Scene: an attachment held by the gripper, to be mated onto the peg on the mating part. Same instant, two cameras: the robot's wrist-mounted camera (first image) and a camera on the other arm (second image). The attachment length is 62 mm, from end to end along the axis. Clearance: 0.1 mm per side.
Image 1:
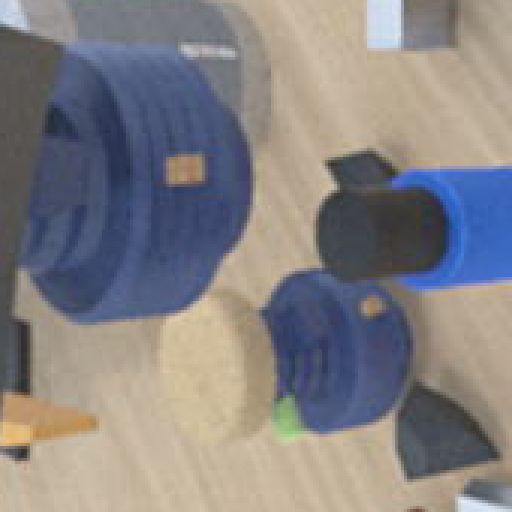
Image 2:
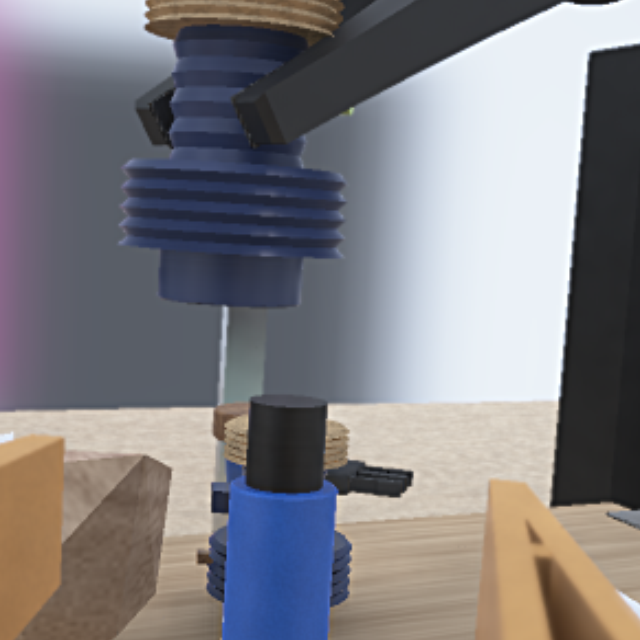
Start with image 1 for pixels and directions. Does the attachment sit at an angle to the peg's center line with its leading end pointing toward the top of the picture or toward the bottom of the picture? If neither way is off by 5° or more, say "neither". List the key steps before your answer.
Leading end at (204, 179)
30 mm back along its center line: (42, 184)
If it were straight, that would be at (42, 184)
The difference has a component of 0.0 px toward the top of the picture
At about 6.57 px/mm, that's 0.0 / 6.57 = 0.0 mm
Its tail end leans asin(0.0 / 30) = 0° that way
=> neither
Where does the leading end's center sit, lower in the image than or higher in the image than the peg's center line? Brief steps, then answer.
Leading end at (204, 179), peg at (344, 235)
Gap along the axis ≈ 20.8 mm
Pushed straight on, it lands at (299, 176)
Its miss has a component of 61.4 px toward the top of the picture
Scale that way ≈ 5.66 px/mm
Offset = 61.4 / 5.66 = 10.8 mm
=> Higher
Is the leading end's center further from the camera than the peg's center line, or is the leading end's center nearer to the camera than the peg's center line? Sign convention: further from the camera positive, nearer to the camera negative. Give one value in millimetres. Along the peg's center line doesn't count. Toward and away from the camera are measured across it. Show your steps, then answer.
Image 1: leading end at (204, 179), peg at (344, 235)
Image 2: leading end at (229, 300), peg at (288, 400)
Let g be the gap along the axis, d the offset away from image 1's camera, and s the offset downward in image 1
s ≈ -10.9 mm
In image 1 it looks 22.8 mm out along the axis: 0.74 g + 0.67 d + 0.03 s = 22.8
In image 2 it looks 19.1 mm out along the axis: 0.99 g - 0.16 d - 0.03 s = 19.1
Solving: g = 20.8 mm, d = 11.5 mm
=> 11.5
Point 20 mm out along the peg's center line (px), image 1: (252, 242)
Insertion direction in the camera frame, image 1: [0.79, -0.03, 0.62]
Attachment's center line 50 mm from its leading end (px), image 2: (243, 43)
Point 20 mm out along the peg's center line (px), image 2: (294, 305)
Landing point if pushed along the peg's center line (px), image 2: (224, 404)
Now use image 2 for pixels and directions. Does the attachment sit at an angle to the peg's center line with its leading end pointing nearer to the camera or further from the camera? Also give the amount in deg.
0°
